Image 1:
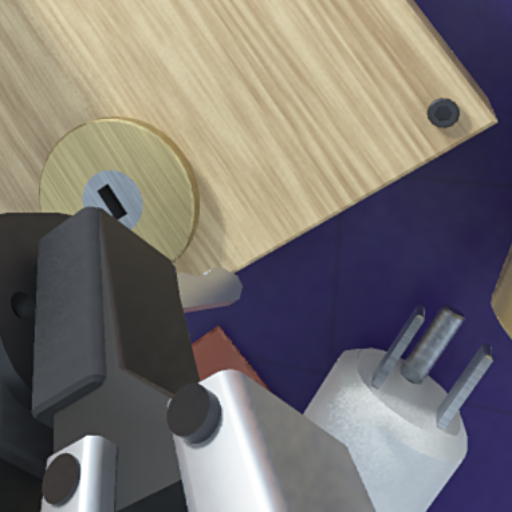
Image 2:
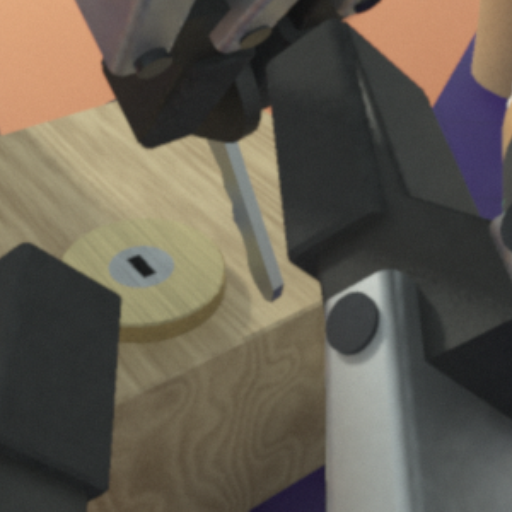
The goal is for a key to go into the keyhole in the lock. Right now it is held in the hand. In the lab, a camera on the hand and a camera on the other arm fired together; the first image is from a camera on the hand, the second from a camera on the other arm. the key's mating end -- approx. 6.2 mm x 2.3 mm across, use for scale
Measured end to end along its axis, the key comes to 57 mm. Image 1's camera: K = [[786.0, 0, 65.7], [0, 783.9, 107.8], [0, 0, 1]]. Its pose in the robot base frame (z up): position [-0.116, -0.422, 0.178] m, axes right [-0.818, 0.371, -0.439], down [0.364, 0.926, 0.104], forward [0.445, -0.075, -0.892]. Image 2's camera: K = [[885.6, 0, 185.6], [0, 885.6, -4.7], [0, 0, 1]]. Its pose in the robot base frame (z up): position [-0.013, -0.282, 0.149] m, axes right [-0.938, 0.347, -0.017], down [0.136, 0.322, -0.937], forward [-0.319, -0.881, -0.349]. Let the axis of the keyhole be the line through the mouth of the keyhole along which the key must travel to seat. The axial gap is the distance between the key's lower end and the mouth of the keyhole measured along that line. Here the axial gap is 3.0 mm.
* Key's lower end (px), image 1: (235,284)
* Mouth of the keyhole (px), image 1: (112,202)
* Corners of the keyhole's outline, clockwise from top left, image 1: (96,190), (108,183), (127,213), (116,221)
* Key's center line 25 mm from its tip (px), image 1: (145,295)
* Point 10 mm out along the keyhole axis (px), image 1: (90,214)
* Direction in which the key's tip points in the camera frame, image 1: [0.69, 0.09, 0.72]
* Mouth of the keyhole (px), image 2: (141,266)
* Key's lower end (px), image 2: (273,298)
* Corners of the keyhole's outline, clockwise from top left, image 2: (125,259), (139,254), (157,273), (143,278)
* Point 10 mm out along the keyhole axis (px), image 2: (139,220)
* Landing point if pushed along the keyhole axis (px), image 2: (272,312)
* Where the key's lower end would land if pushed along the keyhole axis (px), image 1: (239,279)
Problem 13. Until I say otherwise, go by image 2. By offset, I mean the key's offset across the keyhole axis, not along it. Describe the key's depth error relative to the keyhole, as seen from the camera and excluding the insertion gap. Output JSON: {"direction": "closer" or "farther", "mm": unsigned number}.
{"direction": "closer", "mm": 12.7}
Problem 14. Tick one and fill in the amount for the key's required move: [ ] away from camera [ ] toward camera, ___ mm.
Away from camera, 12.7 mm
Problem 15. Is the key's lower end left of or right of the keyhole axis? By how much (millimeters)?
23.5 mm right
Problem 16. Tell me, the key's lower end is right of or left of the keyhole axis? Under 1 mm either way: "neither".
Right
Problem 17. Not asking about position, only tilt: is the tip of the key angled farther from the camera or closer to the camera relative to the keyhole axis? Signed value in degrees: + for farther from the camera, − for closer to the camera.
-12
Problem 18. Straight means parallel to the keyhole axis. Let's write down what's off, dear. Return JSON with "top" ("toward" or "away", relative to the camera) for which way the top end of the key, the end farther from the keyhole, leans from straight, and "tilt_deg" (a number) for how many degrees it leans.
{"top": "away", "tilt_deg": 12}
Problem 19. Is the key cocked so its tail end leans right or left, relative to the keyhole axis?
Left
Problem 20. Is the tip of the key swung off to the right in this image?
Yes.
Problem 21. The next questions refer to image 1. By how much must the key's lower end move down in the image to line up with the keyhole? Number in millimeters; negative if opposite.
-11.2
